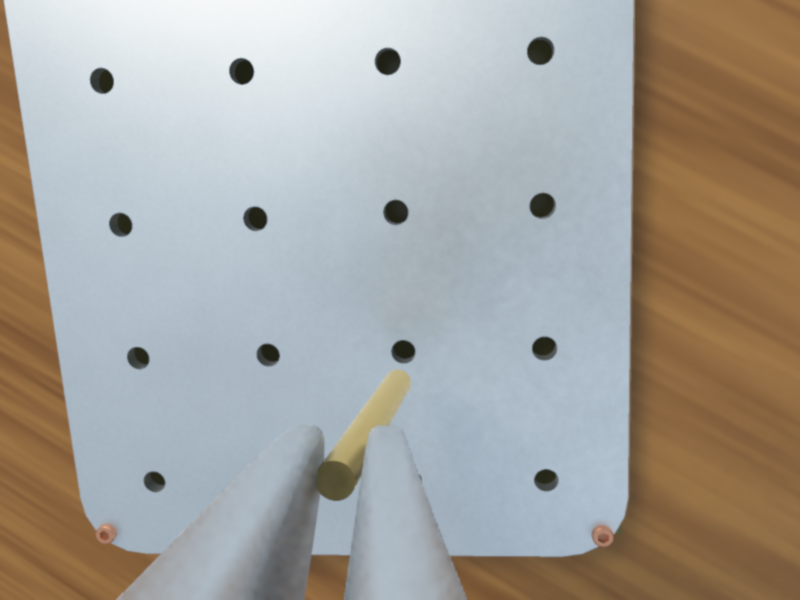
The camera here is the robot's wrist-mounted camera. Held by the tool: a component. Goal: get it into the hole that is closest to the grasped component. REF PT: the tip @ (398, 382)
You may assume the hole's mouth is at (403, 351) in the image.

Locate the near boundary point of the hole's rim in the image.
(407, 340)
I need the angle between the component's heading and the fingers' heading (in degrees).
10 deg
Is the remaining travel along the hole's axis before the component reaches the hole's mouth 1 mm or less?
No
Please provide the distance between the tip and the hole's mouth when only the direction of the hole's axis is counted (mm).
19 mm
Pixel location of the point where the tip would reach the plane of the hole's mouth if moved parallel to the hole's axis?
(407, 353)
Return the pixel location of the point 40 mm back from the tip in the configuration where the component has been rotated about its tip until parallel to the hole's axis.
(364, 483)
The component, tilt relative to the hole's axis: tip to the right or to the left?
Right
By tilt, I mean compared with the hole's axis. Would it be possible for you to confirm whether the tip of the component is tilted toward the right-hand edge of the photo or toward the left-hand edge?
It is tilted toward the right-hand edge.
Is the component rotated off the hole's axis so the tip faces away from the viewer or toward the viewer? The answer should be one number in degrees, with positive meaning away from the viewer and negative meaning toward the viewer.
4
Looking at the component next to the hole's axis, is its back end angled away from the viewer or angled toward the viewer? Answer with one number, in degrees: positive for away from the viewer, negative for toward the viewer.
-4
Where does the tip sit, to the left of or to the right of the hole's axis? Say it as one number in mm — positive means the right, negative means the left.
1
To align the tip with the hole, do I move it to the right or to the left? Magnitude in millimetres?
Left, 1 mm
